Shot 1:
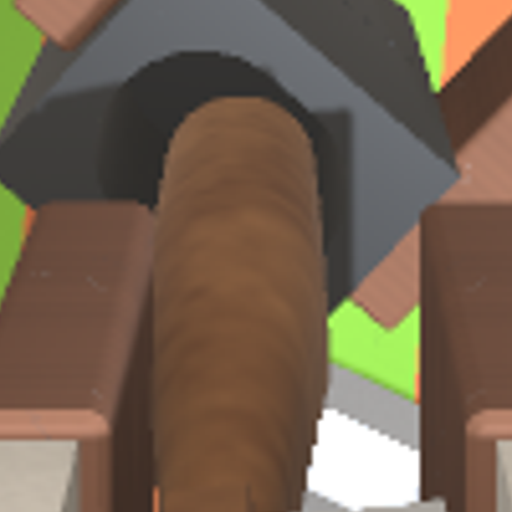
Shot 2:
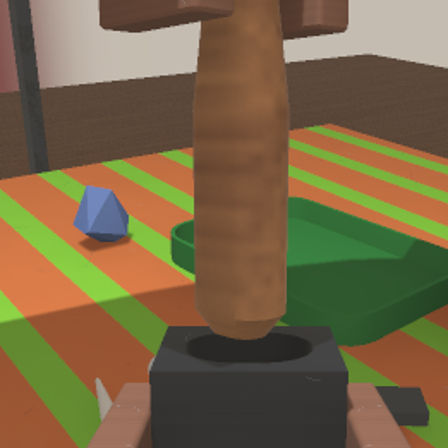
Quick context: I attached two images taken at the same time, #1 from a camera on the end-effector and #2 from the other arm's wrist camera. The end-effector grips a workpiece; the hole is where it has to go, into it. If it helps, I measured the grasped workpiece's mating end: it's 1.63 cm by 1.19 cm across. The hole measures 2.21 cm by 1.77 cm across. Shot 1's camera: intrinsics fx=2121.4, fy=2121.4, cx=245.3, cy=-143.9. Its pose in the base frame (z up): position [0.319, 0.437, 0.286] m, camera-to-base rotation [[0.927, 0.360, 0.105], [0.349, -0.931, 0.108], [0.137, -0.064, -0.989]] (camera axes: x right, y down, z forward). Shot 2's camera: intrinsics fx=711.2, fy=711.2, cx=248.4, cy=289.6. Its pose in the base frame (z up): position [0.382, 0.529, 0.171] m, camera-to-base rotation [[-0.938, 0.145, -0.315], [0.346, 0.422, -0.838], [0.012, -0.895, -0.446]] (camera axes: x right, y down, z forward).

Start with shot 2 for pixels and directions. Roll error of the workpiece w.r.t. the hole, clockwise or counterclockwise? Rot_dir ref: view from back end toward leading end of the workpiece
Clockwise
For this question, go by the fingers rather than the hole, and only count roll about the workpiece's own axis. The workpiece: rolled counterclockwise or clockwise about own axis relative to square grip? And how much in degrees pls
Counterclockwise, 6°
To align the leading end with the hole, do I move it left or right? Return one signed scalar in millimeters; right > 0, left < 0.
2
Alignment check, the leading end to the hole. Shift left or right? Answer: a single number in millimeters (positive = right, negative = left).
2
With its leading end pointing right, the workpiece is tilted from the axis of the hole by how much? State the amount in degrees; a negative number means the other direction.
0
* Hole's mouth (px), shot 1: (220, 171)
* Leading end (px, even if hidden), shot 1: (244, 181)
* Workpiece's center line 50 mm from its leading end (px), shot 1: (231, 410)
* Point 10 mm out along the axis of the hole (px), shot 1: (217, 206)
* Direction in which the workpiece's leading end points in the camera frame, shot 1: [0.01, -0.12, 0.99]
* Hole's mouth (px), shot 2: (248, 346)
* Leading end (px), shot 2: (239, 331)
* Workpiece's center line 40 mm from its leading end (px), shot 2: (240, 84)
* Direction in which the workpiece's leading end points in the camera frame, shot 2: [0.00, 0.97, 0.22]
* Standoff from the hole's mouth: 3 mm
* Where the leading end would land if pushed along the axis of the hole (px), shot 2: (239, 348)
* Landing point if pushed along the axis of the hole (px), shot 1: (245, 171)
